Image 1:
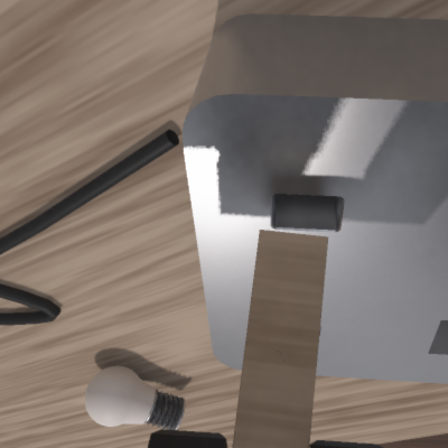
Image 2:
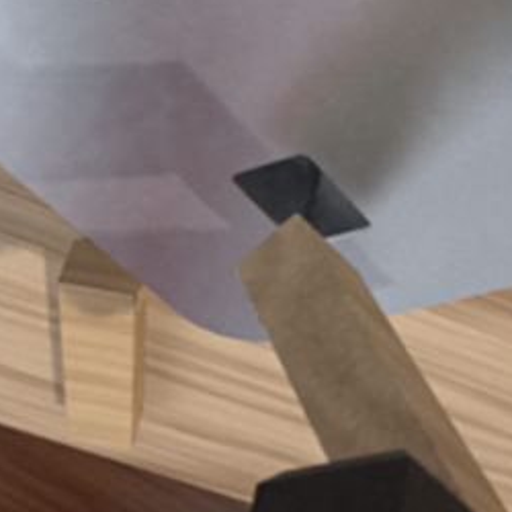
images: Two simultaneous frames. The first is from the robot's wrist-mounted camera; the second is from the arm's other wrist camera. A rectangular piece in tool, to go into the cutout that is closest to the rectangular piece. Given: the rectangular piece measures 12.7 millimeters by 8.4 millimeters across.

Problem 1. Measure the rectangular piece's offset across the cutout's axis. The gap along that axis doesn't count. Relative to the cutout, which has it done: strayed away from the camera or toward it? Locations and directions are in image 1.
toward
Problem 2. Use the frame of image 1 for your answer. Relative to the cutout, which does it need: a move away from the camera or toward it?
away
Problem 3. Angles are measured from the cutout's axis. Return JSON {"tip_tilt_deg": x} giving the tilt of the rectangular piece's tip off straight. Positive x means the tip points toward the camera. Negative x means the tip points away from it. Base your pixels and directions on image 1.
{"tip_tilt_deg": 34}
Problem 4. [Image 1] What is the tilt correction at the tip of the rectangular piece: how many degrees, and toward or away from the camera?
34° away from the camera
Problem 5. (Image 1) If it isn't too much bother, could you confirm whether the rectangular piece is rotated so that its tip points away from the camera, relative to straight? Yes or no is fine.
No
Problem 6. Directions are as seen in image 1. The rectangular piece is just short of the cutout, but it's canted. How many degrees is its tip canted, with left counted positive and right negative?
-4°
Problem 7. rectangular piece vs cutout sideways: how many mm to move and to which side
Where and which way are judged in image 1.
2.3 mm, right
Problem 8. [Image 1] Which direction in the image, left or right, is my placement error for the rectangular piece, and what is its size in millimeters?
Left, 2.3 mm
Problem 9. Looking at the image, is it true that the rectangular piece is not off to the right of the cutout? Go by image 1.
Yes
